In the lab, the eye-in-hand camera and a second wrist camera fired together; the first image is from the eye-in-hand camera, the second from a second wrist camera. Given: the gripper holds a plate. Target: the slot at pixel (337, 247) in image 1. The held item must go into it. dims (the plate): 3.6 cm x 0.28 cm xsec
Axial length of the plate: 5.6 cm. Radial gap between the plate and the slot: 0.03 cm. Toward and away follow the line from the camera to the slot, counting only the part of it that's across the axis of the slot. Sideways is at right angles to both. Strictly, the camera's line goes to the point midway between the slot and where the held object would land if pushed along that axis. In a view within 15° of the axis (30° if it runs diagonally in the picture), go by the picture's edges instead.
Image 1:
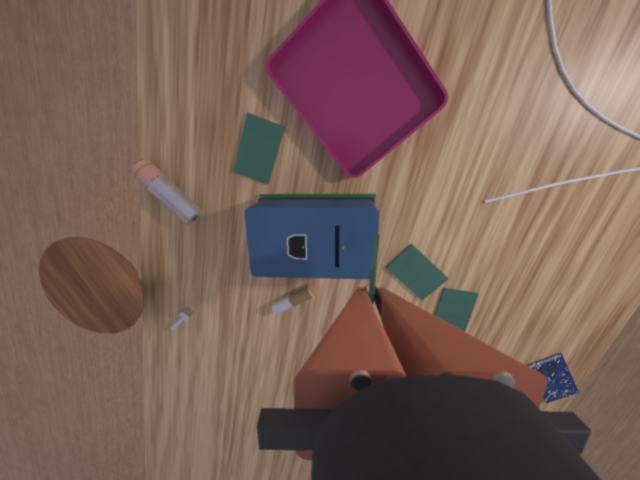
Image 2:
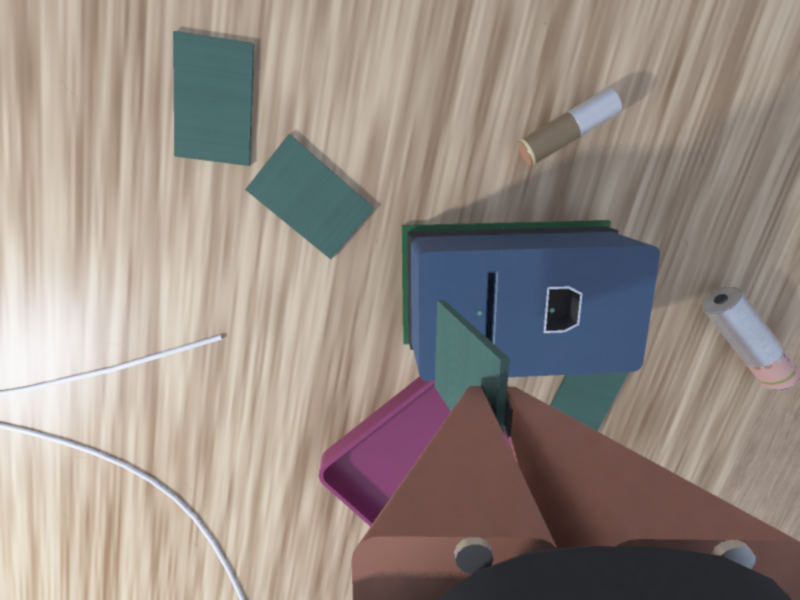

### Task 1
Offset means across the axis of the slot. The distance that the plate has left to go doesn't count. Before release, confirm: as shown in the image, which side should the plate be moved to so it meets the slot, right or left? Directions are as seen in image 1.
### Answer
Left

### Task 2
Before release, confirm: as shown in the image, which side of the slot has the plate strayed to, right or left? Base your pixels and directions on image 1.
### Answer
Right

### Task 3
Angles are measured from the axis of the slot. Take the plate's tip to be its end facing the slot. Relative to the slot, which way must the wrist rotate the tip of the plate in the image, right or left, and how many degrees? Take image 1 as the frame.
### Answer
Left, 9 degrees

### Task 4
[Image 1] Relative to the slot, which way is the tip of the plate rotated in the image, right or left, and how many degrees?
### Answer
Right, 9 degrees

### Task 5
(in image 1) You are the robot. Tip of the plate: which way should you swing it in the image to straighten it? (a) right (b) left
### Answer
b
